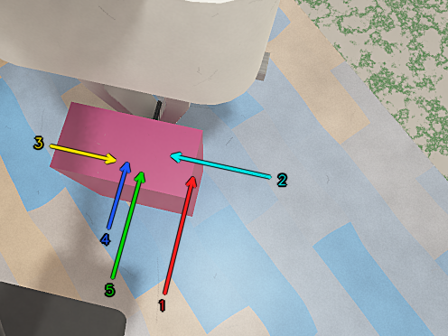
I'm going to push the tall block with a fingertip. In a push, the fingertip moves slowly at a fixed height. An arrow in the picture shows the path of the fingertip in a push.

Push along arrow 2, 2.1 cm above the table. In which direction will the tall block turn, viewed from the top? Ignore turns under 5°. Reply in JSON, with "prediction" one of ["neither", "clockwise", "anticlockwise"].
{"prediction": "anticlockwise"}
